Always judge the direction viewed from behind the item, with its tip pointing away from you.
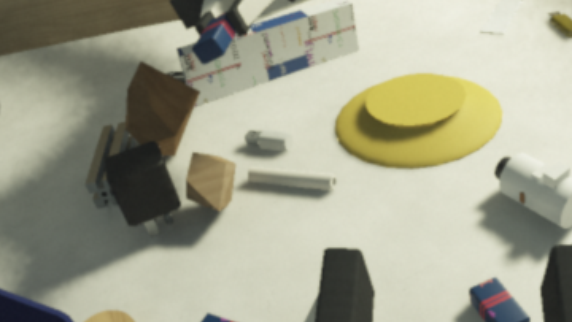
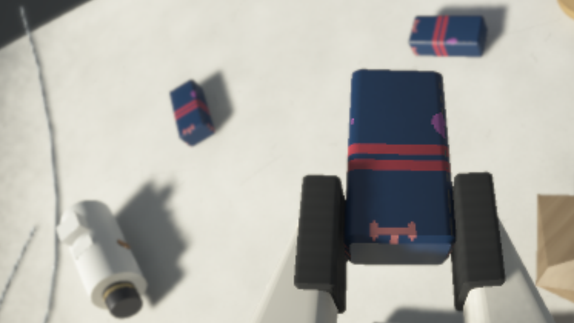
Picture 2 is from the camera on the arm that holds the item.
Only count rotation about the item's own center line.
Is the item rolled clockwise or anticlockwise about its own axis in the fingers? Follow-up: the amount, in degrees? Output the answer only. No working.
Clockwise, 4 degrees
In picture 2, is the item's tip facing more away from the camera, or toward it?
Away
